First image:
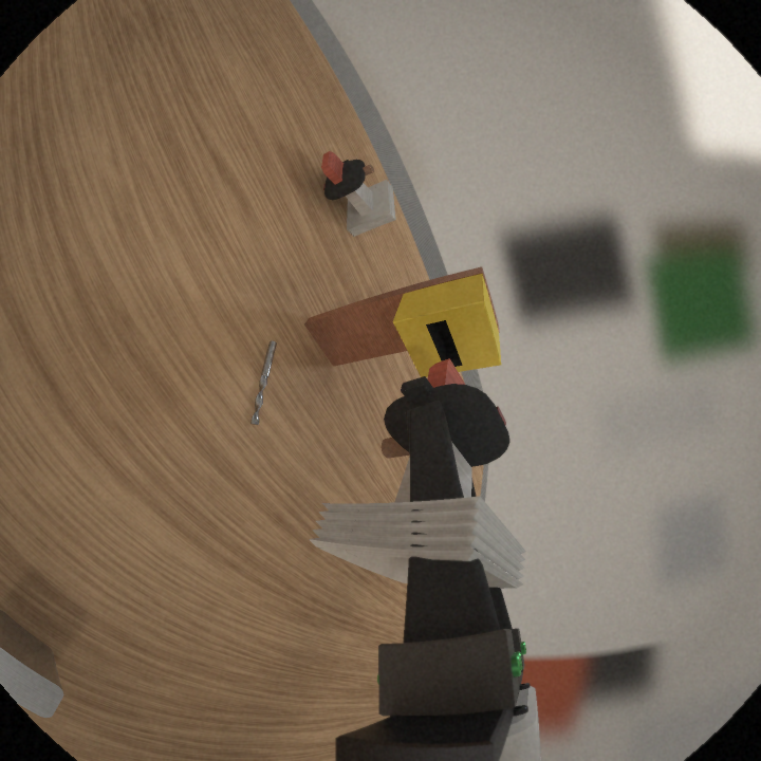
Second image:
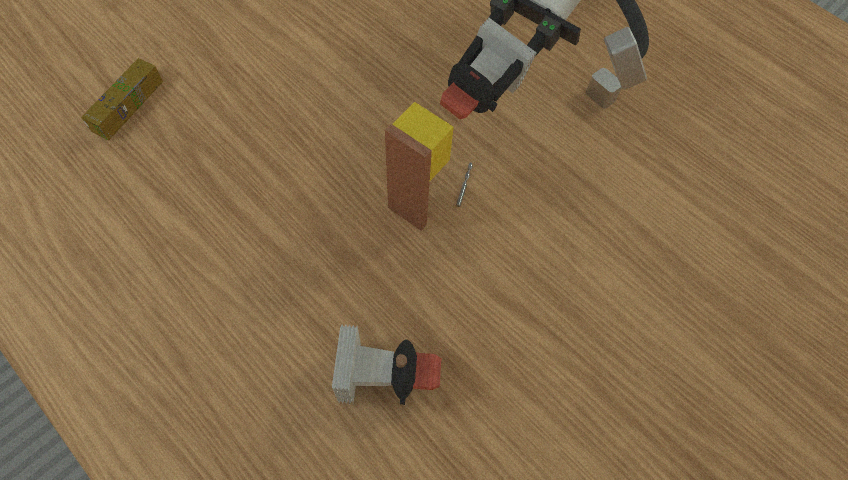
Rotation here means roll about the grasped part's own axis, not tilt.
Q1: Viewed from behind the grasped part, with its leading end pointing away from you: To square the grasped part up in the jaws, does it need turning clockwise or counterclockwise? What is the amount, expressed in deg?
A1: 9.1° clockwise
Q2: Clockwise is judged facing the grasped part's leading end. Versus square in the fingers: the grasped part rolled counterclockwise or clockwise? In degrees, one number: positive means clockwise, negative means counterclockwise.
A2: 9.1
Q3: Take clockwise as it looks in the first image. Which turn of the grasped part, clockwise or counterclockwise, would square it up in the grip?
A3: Clockwise
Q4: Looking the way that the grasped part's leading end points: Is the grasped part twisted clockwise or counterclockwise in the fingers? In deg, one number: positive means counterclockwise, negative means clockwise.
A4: 9.1
